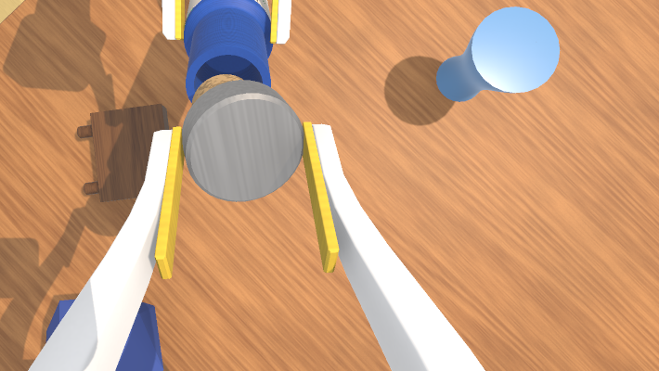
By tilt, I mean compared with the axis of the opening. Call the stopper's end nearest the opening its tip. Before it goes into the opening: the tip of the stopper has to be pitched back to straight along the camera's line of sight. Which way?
Toward the lens
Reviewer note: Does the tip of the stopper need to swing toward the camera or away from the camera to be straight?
The tip needs to swing 11° toward the camera.
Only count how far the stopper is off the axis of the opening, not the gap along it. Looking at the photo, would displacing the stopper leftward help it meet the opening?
No
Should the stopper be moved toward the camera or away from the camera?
toward the camera
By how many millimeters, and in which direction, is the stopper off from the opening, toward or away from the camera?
1.4 mm away from the camera
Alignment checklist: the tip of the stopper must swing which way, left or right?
right
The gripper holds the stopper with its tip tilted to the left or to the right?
The tip is tilted to the left.
